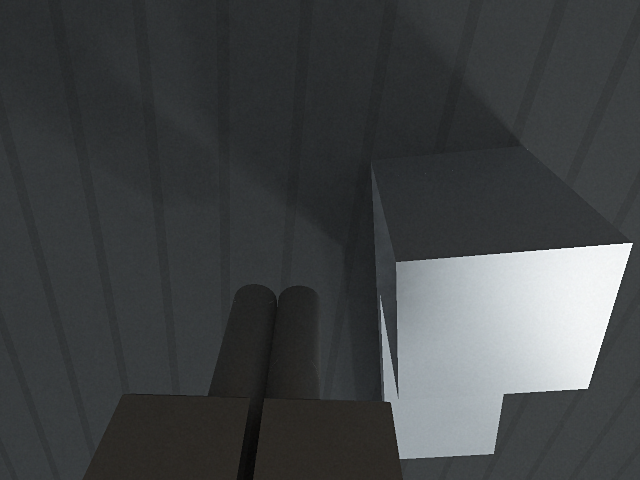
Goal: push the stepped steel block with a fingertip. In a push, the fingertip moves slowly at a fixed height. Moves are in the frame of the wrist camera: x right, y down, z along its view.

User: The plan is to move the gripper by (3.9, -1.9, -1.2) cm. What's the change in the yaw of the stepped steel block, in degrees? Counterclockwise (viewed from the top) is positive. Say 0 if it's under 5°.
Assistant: -24

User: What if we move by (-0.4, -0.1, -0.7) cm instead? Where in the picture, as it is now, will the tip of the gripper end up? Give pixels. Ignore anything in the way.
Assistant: (258, 310)

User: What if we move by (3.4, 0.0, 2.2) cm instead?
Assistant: (399, 297)

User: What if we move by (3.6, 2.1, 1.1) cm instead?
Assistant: (414, 379)
